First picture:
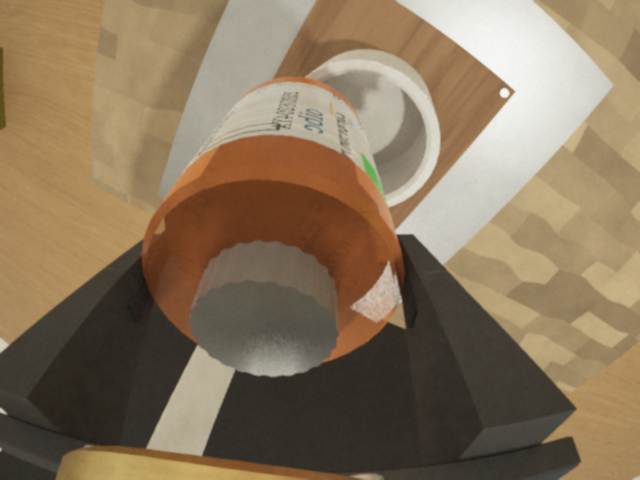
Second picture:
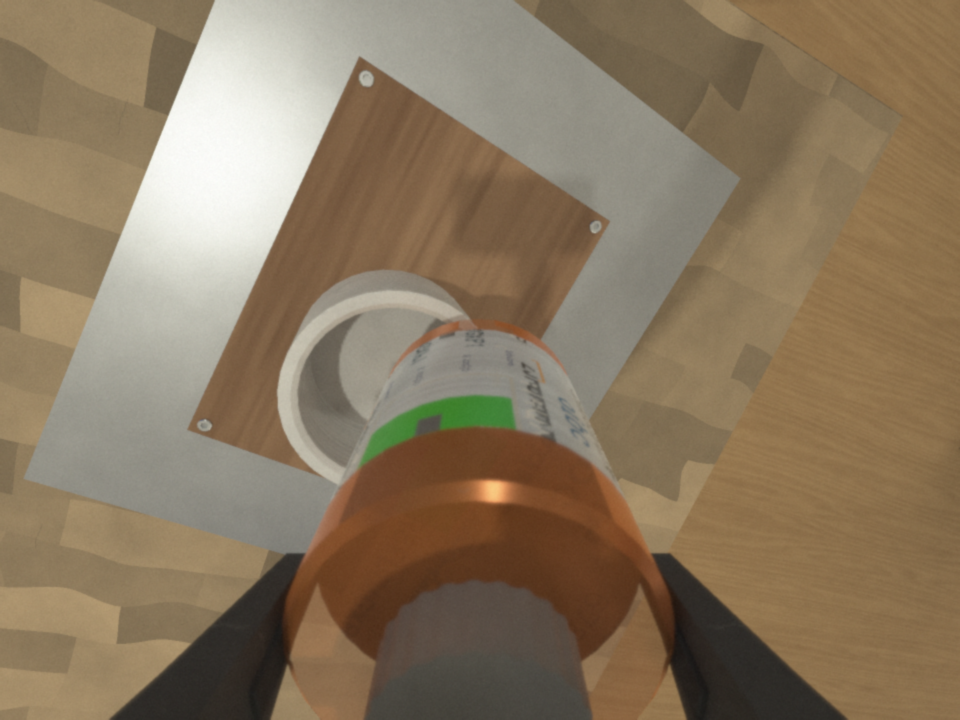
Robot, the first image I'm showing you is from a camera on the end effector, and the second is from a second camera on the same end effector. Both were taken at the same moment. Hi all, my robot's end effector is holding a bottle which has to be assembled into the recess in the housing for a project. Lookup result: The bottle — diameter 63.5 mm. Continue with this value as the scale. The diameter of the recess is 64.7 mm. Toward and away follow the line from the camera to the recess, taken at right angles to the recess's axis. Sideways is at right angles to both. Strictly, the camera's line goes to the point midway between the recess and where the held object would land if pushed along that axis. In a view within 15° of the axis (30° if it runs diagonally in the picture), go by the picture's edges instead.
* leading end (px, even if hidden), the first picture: (293, 144)
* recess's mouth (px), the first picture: (357, 141)
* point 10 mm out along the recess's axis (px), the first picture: (355, 148)
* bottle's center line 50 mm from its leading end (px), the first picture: (283, 199)
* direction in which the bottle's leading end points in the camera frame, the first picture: [0.00, -0.59, 0.81]
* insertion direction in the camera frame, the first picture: [0.21, -0.58, 0.78]
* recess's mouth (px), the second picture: (394, 399)
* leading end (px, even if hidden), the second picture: (478, 408)
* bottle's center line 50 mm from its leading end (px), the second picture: (478, 495)
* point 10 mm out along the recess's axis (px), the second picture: (395, 411)
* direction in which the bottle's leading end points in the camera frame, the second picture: [0.00, -0.32, 0.95]
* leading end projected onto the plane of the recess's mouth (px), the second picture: (471, 394)
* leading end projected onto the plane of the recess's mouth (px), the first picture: (300, 135)

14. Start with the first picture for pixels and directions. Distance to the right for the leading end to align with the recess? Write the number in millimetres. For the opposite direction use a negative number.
+25

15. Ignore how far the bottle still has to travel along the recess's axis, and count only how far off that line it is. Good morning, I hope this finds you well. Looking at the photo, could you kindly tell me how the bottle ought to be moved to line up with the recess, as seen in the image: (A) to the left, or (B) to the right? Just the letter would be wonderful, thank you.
B

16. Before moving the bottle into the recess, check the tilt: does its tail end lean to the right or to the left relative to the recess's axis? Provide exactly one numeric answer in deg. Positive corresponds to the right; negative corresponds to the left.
+11

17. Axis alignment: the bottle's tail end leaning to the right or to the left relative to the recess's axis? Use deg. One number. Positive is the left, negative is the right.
-11

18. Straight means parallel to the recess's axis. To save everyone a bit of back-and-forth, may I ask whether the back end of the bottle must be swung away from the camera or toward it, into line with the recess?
Away

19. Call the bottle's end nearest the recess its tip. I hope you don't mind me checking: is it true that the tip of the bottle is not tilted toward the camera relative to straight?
Yes

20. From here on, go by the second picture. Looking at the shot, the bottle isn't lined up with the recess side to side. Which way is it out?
Right
